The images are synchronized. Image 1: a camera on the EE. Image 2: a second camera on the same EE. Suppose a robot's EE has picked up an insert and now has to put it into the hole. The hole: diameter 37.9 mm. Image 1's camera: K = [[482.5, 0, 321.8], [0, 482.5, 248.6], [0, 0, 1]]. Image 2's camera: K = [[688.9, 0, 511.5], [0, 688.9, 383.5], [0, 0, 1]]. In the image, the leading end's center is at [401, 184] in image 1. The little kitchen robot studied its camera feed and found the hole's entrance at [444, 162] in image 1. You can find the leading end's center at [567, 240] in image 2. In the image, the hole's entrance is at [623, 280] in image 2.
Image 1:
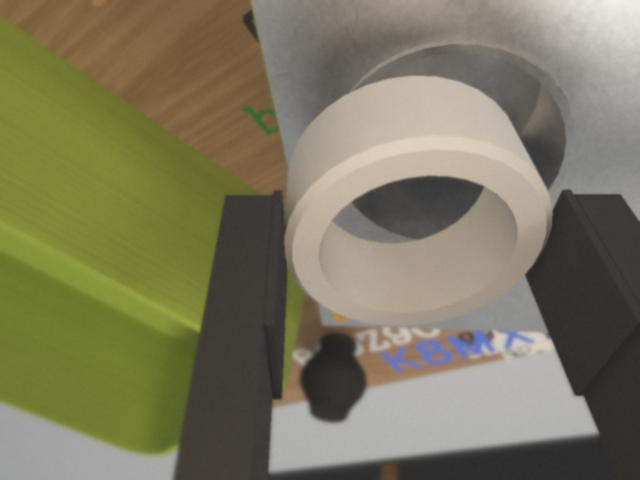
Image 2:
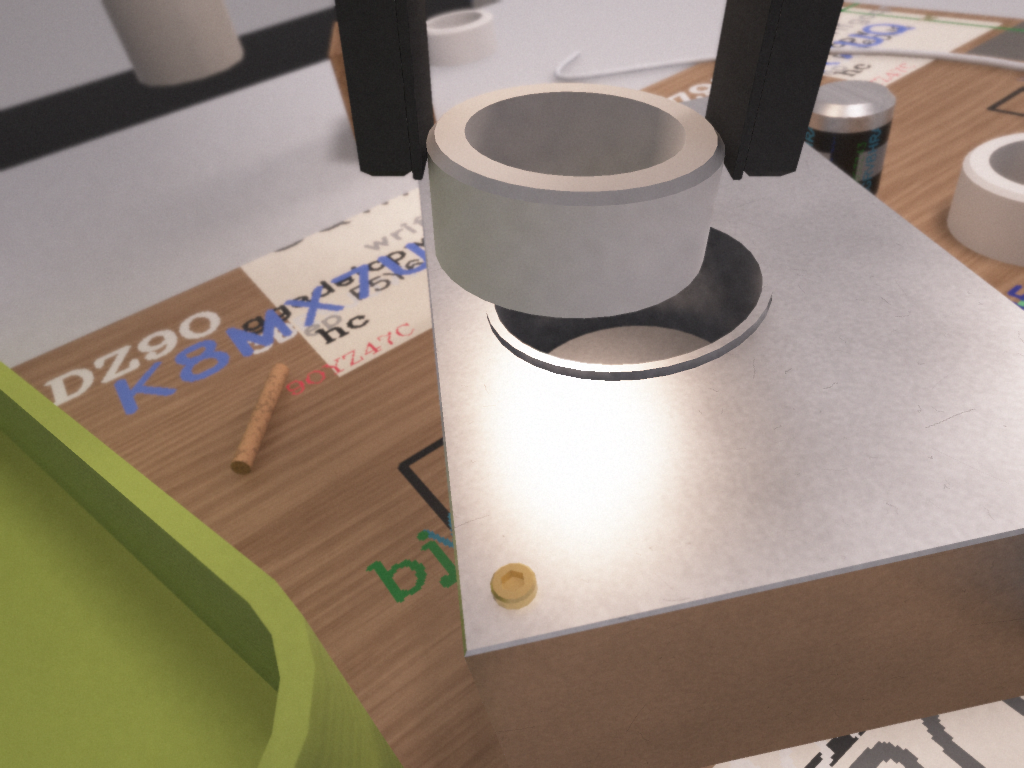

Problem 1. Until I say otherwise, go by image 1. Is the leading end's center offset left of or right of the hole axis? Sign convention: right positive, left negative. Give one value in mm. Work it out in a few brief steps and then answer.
Leading end at [401, 184], hole at [444, 162]
Gap along the axis ≈ 7.5 mm
Pushed straight in, it lands at [402, 157]
Its miss has a component of 42.0 px left
Scale that way ≈ 5.96 px/mm
Offset = 42.0 / 5.96 = 7.0 mm
=> -7.0
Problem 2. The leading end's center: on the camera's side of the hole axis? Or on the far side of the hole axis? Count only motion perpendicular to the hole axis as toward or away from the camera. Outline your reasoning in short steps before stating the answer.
Image 1: leading end at [401, 184], hole at [444, 162]
Image 2: leading end at [567, 240], hole at [623, 280]
Let g be the gap along the axis, d the offset away from image 1's camera, and s the offset to the right in image 1
s ≈ -7.0 mm
In image 1 it looks 2.7 mm out along the axis: 0.58 g + 0.81 d + 0.06 s = 2.7
In image 2 it looks 6.1 mm out along the axis: 0.84 g - 0.53 d + 0.14 s = 6.1
Solving: g = 7.5 mm, d = -1.5 mm
=> camera's side
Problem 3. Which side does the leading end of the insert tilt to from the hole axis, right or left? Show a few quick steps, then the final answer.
Leading end at [401, 184]
10 mm back along its center line: [410, 226]
If it were straight, that would be at [400, 226]
The difference has a component of 10.6 px right
At about 6.9 px/mm, that's 10.6 / 6.9 = 1.5 mm
Its rear end leans asin(1.5 / 10) = 9° that way, so its leading end points left
=> left
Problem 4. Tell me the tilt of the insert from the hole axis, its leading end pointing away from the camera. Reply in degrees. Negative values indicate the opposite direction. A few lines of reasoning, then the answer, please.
Leading end at [401, 184]
10 mm back along its center line: [410, 226]
If it were straight, that would be at [400, 226]
The difference has a component of 1.7 px away from the camera
At about 5.03 px/mm, that's 1.7 / 5.03 = 0.3 mm
Its rear end leans asin(0.3 / 10) = 2° that way, so its leading end points towards the camera
=> -2
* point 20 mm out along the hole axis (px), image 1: [450, 244]
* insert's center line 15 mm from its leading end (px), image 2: [574, 132]
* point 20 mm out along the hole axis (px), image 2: [615, 145]
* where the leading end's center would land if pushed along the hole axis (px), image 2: [573, 286]
